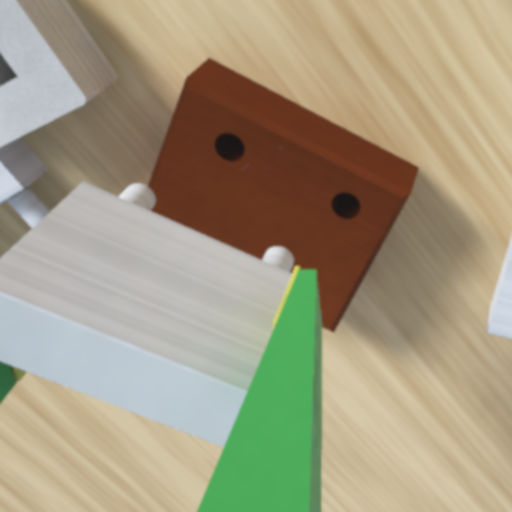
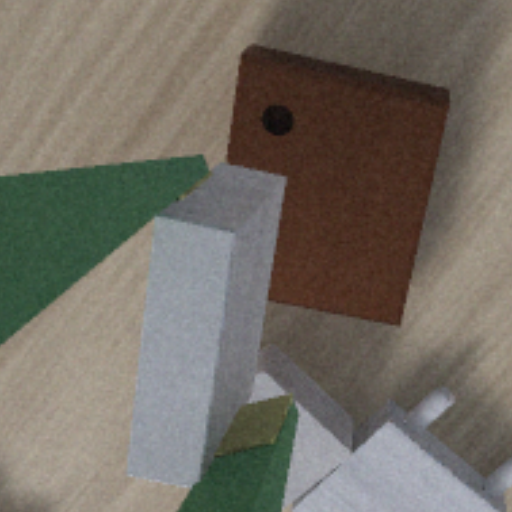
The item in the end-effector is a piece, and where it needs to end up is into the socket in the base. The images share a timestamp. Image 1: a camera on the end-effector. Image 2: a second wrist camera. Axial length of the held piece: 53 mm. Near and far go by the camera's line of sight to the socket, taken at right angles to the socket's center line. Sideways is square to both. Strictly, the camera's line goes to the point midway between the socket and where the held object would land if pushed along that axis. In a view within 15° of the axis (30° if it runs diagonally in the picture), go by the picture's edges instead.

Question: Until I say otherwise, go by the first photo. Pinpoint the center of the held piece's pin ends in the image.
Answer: (211, 227)
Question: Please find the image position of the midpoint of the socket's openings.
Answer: (288, 177)
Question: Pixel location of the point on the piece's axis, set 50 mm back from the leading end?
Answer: (123, 364)
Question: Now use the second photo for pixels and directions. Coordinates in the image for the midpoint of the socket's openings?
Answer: (267, 183)
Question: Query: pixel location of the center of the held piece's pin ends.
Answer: (253, 261)
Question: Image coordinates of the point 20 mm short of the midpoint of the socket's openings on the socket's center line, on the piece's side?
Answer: (254, 209)
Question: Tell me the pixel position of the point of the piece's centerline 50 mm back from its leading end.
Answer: (183, 353)
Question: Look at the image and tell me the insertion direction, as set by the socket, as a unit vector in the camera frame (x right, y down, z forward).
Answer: [-0.05, -0.41, 0.91]
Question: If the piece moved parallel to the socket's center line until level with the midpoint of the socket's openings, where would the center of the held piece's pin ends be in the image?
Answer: (273, 218)
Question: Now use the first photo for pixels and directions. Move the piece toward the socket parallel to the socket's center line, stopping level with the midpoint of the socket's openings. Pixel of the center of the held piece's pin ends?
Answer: (254, 169)
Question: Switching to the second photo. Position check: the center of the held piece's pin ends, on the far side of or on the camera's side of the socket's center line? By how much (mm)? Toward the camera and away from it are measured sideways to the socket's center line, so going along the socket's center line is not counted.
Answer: Far side, 6.9 mm
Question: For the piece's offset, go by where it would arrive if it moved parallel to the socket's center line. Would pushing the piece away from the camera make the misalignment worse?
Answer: Yes
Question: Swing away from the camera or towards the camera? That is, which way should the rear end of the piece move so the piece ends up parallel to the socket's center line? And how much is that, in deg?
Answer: Away, 1 degree
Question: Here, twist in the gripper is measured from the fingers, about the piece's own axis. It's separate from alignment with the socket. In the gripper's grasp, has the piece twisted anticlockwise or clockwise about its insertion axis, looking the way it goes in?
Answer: Clockwise
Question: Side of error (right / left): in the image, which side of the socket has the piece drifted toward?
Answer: Right
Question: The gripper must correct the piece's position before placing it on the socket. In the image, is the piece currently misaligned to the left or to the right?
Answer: To the right
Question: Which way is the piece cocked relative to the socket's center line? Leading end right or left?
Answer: Right
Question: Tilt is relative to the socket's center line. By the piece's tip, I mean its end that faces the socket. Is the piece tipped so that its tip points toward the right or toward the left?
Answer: Its tip points toward the right.
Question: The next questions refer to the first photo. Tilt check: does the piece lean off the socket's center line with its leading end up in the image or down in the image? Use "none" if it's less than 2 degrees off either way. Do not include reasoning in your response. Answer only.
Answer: Down
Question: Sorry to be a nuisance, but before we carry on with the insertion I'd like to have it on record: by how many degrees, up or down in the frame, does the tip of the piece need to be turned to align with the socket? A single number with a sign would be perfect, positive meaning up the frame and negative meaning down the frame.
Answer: +3°
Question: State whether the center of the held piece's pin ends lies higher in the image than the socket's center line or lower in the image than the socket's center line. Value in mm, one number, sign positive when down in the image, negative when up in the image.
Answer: -1.6
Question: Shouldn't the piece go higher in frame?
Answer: No
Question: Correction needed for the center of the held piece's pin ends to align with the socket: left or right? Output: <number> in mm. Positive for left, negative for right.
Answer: -8.0
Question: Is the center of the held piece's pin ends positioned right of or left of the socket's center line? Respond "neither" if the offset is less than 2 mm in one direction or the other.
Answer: Left
